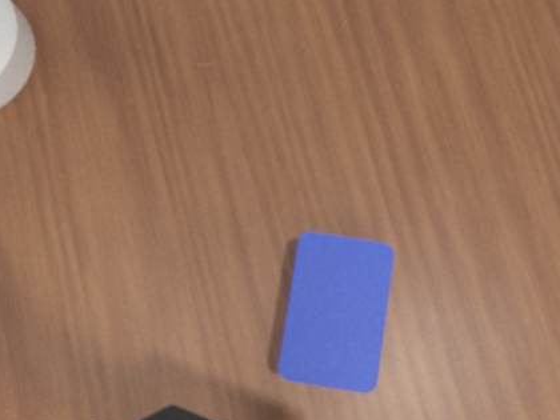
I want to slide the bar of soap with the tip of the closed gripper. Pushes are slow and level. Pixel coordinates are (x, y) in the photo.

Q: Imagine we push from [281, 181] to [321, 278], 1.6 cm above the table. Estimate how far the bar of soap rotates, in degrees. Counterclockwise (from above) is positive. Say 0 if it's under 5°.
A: 0
